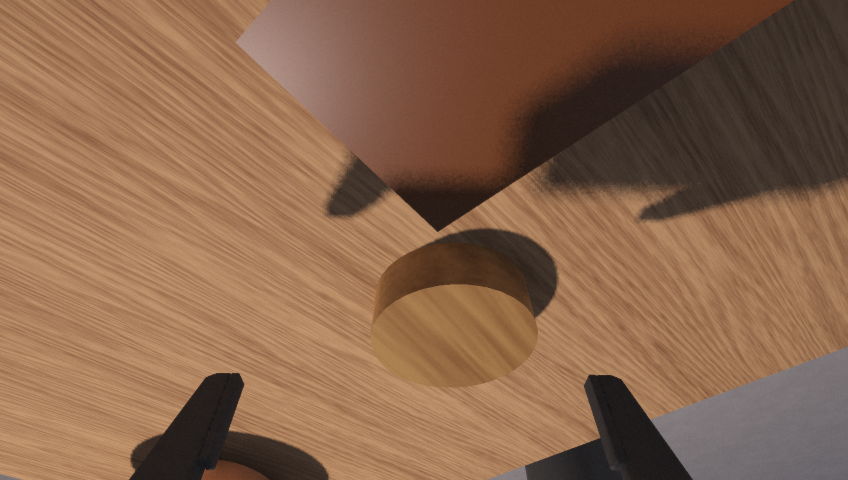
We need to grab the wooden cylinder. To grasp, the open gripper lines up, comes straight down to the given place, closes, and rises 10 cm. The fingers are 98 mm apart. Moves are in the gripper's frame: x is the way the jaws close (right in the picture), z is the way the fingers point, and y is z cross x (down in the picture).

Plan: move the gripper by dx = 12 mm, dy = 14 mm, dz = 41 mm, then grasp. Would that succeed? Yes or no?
Yes

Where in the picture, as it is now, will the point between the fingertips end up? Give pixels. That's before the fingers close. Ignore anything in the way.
(446, 304)

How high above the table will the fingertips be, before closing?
15 mm
